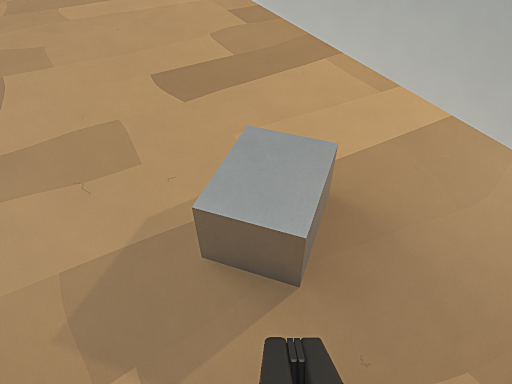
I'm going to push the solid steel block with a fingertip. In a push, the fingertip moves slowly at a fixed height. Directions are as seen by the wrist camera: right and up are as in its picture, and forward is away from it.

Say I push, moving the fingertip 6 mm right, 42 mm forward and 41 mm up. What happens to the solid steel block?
It slides, and turns counterclockwise by about 15° (seen from above).

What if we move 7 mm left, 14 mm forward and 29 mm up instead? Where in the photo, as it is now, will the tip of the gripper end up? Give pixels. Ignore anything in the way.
(268, 267)

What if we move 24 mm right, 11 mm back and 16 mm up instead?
(379, 331)
